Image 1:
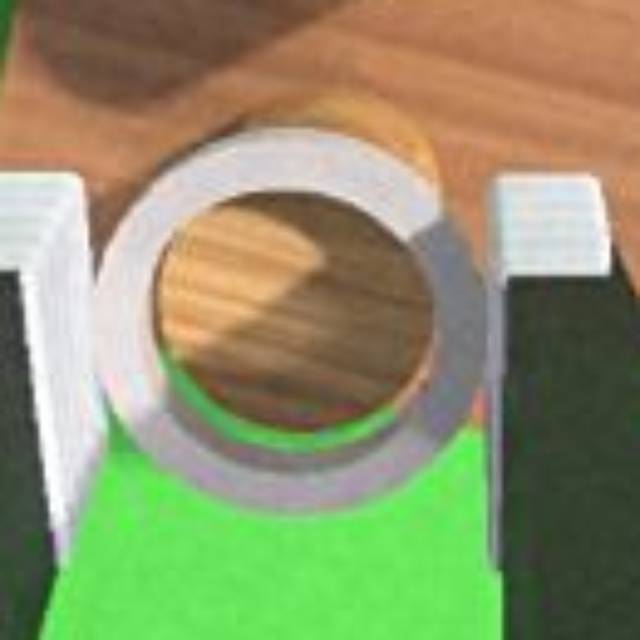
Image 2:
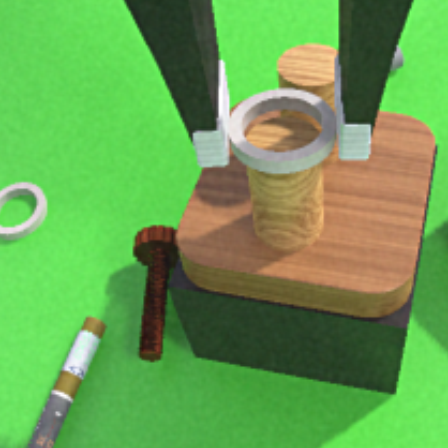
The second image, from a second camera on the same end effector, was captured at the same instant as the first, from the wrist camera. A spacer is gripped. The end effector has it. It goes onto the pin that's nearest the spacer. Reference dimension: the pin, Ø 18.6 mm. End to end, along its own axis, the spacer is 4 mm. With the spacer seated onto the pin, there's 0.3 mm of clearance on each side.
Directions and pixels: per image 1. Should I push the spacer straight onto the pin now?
Yes. It's lined up and straight, so slide it straight on.
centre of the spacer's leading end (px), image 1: (293, 315)
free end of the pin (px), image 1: (296, 304)
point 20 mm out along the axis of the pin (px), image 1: (264, 415)
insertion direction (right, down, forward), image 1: [0.02, -0.16, 0.99]
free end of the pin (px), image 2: (283, 142)
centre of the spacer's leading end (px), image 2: (283, 136)
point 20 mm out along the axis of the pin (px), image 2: (279, 77)
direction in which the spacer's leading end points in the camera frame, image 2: [0.01, 0.54, 0.84]
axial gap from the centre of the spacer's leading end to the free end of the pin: 2.1 mm
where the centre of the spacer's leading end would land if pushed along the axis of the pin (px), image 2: (283, 142)
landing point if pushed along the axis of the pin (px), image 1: (296, 305)
